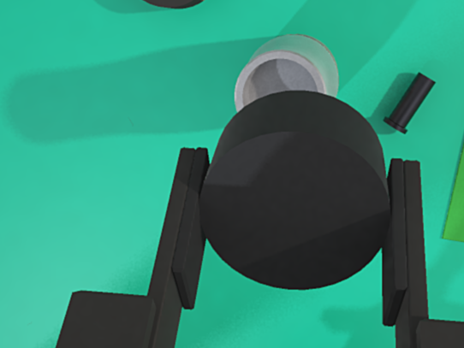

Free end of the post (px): (279, 97)
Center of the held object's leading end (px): (298, 168)
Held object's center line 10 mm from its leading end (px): (295, 194)
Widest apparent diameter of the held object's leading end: 169 px
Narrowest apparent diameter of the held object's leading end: 146 px
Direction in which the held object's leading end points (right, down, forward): [0.13, -0.54, 0.83]
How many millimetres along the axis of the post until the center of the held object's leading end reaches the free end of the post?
Unclear from nearly end-on: about 68 to 90 mm. A side view would help.
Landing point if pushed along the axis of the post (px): (311, 119)
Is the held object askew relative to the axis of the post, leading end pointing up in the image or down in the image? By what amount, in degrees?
18 deg up
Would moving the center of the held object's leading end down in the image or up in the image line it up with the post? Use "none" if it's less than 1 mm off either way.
Up
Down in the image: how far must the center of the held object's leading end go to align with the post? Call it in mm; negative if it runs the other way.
-7
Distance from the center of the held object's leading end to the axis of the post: 12 mm
